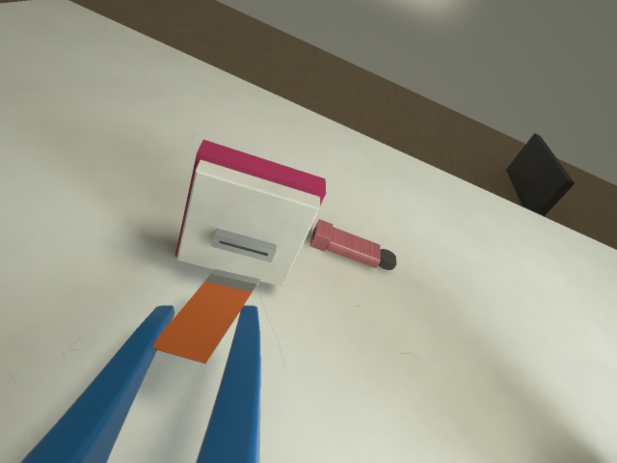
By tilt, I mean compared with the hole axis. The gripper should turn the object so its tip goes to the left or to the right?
So the tip goes to the left.
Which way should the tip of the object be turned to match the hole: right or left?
Left
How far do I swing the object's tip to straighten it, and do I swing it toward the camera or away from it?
1.8°, toward the camera
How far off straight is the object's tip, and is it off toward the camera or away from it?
1.8°, away from the camera
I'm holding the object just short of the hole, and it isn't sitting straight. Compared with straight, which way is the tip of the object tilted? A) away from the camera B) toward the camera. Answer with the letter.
A
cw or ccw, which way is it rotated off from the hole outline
ccw
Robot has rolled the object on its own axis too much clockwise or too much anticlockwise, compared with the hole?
anticlockwise
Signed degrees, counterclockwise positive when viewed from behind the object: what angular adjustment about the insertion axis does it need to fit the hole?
-20.4
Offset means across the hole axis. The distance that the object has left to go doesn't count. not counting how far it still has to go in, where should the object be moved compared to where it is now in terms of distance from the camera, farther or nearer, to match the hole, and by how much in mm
nearer, 4.0 mm
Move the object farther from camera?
No
